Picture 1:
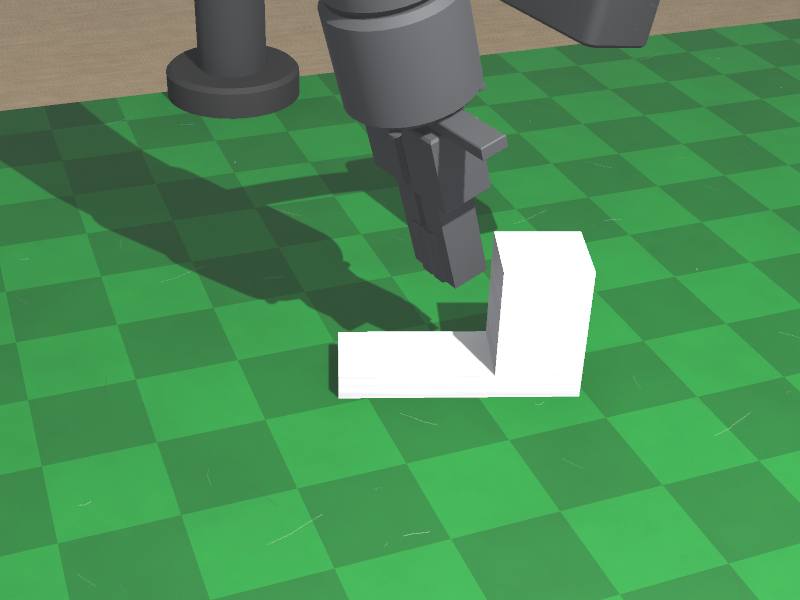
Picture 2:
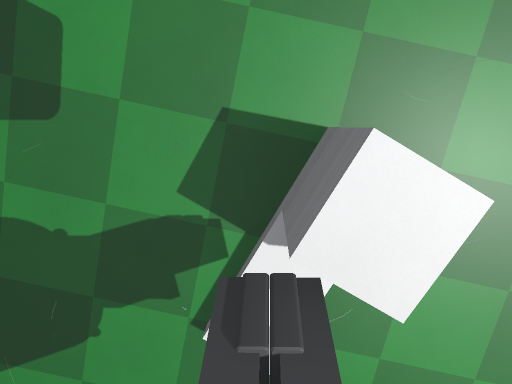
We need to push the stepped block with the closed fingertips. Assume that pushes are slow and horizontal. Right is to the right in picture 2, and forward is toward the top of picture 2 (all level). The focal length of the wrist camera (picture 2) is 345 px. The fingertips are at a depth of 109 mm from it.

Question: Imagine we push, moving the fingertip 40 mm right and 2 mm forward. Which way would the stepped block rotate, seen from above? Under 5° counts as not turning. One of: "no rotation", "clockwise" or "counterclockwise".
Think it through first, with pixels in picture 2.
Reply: The push goes from [269, 298] to [399, 295].
In picture 2, it goes mostly right.
The center of mass is at [333, 228]. Projected to the push's height, it's at [348, 252].
The push's line passes below the center of mass.
Pushing right, below the center of mass, turns it counterclockwise.
Answer: counterclockwise

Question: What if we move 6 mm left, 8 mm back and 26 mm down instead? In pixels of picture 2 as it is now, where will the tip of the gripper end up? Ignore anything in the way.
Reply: [254, 283]

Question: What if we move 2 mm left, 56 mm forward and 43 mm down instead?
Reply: [266, 118]
